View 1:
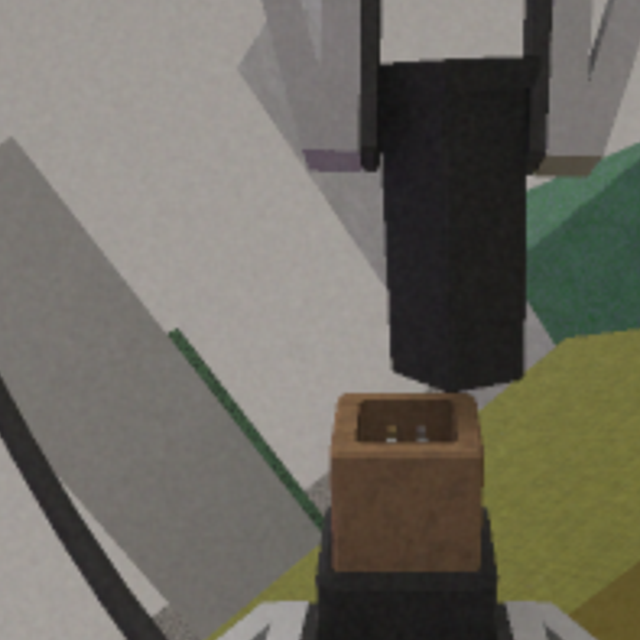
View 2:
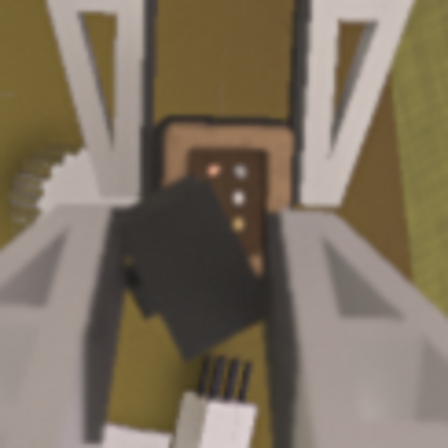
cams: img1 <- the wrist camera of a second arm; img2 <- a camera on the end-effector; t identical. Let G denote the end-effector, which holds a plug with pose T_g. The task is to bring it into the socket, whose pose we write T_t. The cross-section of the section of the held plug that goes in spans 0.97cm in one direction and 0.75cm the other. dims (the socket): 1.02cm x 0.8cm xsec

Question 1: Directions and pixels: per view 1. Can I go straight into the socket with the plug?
Not yet. Tilt the plug's rear end 2° right and 5° towards the camera, pivoting on its tip. Twist it 30° clockwise, as seen from its rear end. Shift the plug 4.0 mm left and 3.4 mm towards the camera. Then push it straight in.

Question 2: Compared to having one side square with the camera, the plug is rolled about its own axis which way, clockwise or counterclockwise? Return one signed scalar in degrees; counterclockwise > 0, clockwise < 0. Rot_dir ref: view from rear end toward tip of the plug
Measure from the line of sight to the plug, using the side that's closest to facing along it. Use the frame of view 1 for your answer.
32

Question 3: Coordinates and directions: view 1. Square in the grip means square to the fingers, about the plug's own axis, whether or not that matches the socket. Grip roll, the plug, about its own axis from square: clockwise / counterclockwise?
counterclockwise
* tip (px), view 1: (456, 376)
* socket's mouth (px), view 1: (406, 420)
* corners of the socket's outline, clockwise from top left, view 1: (359, 399), (453, 399), (458, 443), (355, 443)
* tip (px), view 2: (182, 236)
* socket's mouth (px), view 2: (226, 201)
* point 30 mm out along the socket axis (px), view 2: (245, 205)
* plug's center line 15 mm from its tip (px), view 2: (191, 258)
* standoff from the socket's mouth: 2.6 mm
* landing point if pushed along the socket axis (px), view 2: (182, 235)
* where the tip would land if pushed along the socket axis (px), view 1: (455, 406)
